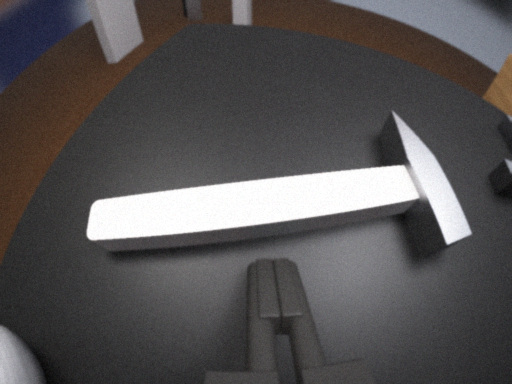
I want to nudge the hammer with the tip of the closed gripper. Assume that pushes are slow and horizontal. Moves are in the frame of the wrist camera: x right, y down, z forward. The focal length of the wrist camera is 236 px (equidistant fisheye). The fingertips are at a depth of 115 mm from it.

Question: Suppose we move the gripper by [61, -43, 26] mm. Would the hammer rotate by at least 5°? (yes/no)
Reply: yes

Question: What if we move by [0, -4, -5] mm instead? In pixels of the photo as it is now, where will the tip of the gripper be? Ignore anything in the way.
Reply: [272, 264]

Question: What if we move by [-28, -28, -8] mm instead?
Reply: [213, 214]

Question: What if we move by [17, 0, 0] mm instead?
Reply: [304, 267]
